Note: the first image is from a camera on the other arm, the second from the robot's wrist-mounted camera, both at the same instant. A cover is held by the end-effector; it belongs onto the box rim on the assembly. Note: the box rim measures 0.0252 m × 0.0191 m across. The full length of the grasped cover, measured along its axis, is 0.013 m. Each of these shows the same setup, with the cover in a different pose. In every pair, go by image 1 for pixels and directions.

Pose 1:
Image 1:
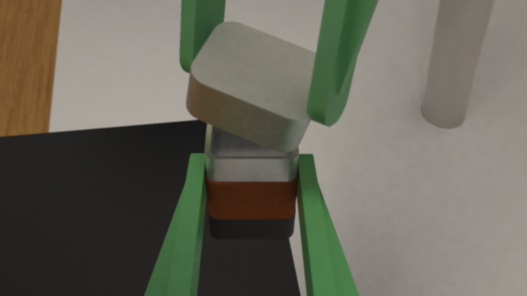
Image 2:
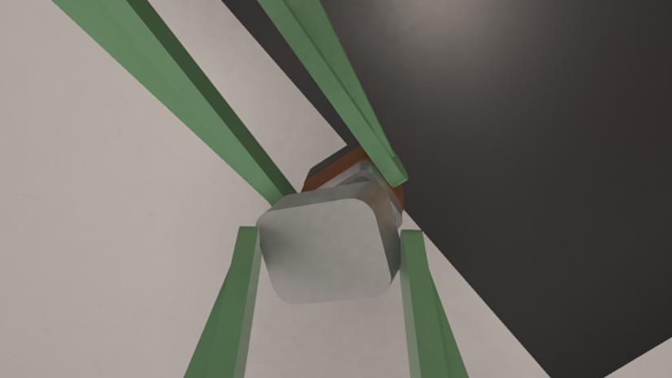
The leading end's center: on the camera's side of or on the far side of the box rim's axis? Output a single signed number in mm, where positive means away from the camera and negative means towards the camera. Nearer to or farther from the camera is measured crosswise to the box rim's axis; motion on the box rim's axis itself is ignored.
-1.9
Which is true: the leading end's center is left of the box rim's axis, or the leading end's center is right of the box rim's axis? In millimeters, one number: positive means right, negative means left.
0.1
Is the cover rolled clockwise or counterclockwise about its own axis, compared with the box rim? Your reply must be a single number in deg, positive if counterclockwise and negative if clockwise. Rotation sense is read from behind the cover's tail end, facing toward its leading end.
-18.6
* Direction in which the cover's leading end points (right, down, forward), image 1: [-0.20, 0.61, 0.76]

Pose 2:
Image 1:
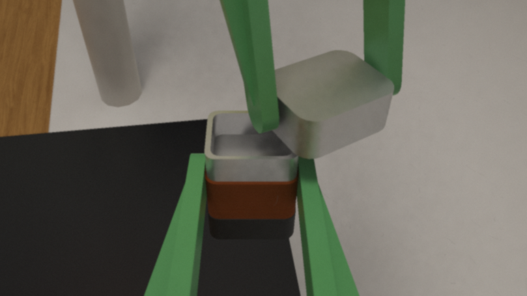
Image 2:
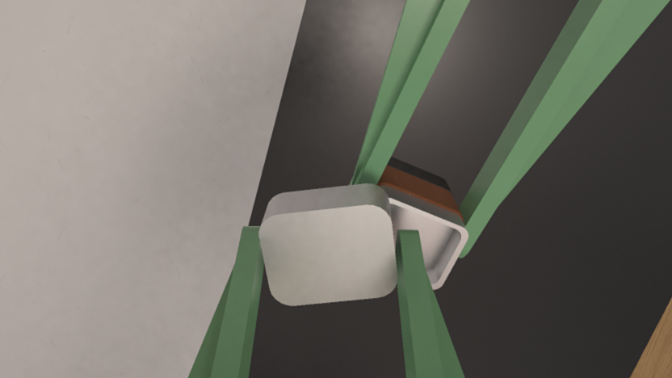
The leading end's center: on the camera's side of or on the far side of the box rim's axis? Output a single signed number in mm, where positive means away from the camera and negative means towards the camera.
5.8
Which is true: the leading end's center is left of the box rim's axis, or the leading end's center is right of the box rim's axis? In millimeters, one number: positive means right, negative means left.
19.5
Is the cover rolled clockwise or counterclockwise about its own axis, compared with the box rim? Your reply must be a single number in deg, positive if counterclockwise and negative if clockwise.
30.6
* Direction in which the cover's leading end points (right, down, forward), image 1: [-0.01, 0.77, 0.64]

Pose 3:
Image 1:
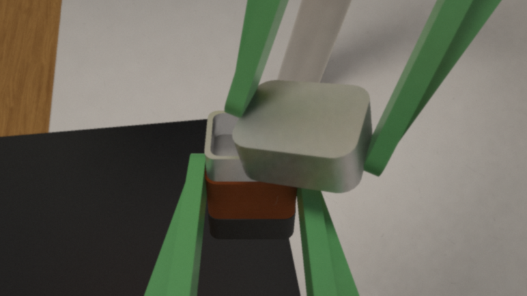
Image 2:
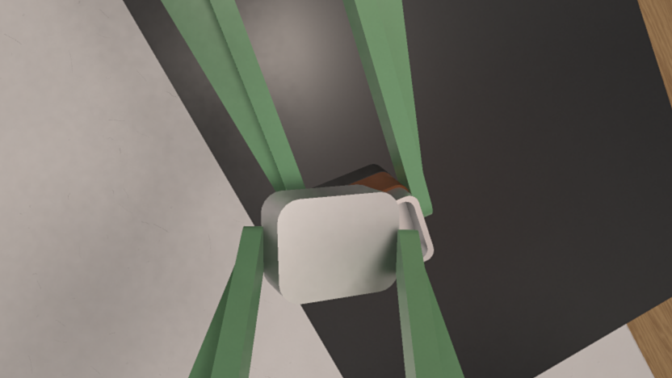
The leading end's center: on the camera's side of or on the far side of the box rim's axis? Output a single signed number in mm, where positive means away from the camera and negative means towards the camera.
-9.0
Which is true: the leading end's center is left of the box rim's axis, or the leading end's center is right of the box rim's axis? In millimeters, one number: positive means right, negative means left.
15.2
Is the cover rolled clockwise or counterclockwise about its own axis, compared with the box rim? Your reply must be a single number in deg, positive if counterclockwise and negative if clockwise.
-20.5
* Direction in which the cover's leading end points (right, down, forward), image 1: [0.22, 0.71, 0.67]
